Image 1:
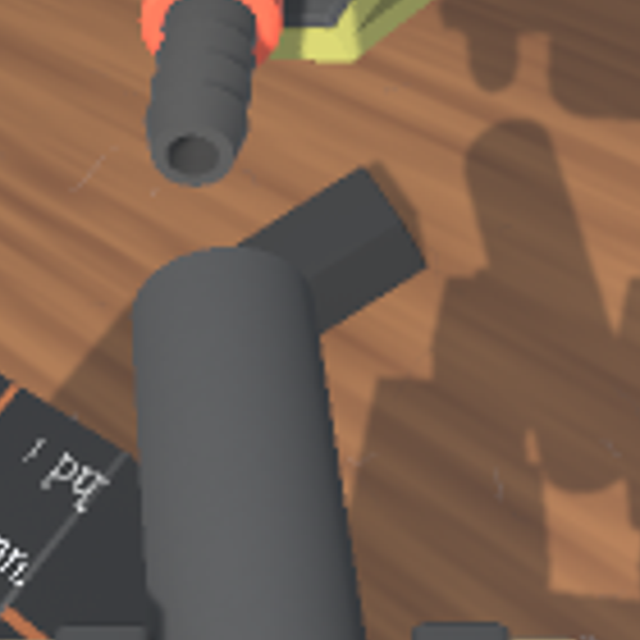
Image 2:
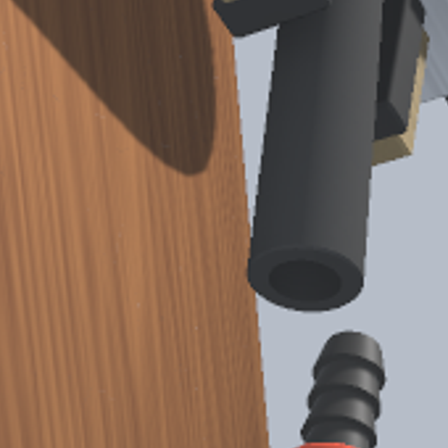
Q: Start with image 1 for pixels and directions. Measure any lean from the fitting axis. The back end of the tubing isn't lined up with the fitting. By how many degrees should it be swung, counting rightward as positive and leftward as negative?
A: -8°

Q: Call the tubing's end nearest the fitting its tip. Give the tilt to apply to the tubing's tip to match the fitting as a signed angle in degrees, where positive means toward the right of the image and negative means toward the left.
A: +8°

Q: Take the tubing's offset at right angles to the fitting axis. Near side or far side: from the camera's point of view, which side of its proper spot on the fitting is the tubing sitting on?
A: Far side

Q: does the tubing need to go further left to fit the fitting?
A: yes

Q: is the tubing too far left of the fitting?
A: no
